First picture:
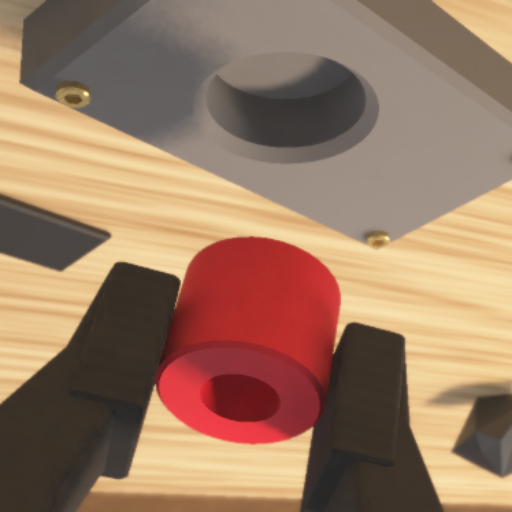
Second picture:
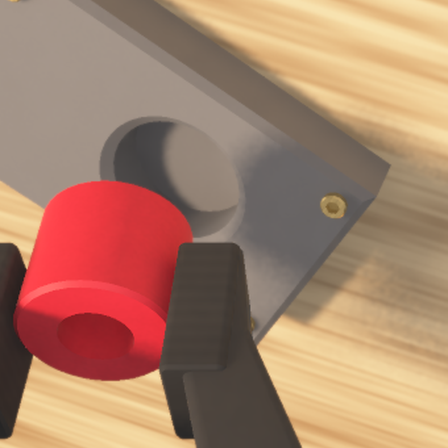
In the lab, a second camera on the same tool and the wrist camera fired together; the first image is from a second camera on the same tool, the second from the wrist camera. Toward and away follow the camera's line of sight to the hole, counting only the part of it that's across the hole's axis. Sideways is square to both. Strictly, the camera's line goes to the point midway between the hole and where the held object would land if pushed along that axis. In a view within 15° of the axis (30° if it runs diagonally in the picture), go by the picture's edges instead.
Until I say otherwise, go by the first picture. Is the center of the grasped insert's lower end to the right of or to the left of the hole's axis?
left
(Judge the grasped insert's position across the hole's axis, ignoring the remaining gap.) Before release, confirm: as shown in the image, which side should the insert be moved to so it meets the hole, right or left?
Right
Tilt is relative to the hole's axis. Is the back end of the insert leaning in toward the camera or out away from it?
toward
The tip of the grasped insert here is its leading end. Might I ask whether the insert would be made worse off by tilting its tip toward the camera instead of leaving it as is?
No
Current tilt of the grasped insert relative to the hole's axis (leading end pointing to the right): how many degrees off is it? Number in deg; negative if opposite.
11
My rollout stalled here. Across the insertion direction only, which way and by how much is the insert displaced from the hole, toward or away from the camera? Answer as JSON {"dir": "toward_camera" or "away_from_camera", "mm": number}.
{"dir": "away_from_camera", "mm": 7.1}
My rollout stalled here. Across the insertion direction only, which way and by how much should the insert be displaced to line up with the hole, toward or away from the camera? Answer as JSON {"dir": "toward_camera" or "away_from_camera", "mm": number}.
{"dir": "toward_camera", "mm": 7.1}
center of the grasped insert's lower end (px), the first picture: x=263, y=292
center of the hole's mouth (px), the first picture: x=288, y=112
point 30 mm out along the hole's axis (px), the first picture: x=297, y=274
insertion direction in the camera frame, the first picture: [-0.14, -0.91, 0.40]
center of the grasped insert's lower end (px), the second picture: x=118, y=234
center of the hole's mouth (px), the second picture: x=171, y=186
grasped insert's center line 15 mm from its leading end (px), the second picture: x=102, y=305
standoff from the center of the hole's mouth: 29.2 mm
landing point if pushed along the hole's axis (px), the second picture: x=185, y=151
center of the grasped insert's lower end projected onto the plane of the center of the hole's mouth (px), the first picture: x=256, y=138
